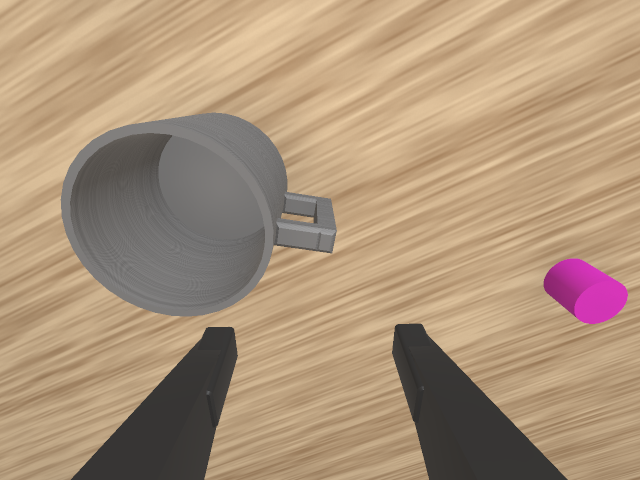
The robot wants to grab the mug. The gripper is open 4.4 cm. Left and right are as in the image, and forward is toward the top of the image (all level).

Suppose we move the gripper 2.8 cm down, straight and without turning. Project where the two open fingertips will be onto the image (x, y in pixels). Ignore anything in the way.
(253, 288) and (375, 286)

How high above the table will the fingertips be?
11.1 cm

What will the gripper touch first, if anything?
Nothing

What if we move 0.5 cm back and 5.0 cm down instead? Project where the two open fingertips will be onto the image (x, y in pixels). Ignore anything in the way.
(262, 270) and (365, 269)

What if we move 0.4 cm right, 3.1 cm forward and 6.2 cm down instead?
(269, 180) and (375, 179)
